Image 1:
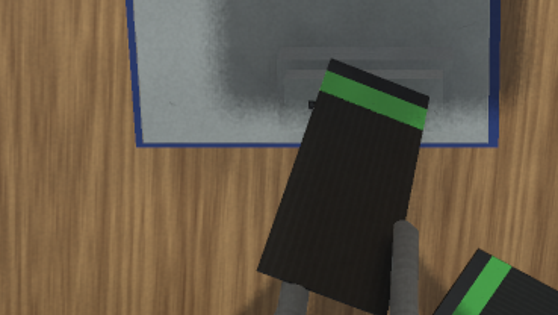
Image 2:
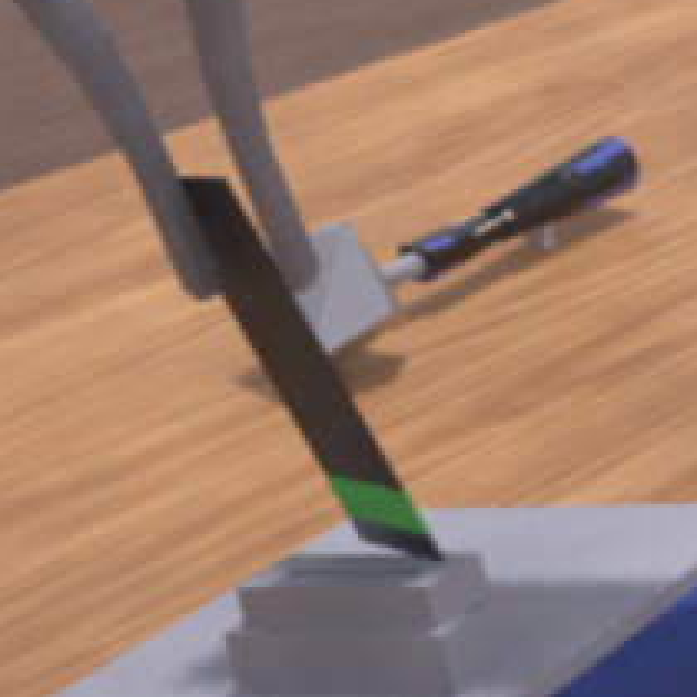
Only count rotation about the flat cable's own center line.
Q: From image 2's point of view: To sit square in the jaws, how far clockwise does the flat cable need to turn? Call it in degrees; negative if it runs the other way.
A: -22

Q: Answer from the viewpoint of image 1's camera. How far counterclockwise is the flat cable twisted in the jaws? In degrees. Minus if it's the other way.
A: -22

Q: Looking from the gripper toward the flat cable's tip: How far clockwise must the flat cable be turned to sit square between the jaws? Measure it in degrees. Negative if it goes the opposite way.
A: -22

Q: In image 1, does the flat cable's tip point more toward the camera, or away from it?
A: away

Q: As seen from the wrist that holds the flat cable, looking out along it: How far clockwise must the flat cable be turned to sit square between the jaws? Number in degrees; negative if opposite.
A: -22
